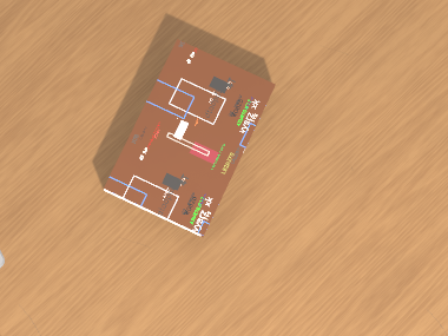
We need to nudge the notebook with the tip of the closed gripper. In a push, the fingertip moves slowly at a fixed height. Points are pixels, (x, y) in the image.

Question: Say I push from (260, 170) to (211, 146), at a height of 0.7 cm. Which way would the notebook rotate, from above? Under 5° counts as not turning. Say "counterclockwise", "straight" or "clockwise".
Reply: straight

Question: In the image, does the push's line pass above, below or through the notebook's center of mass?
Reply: Through it

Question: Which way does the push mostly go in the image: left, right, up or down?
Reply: left
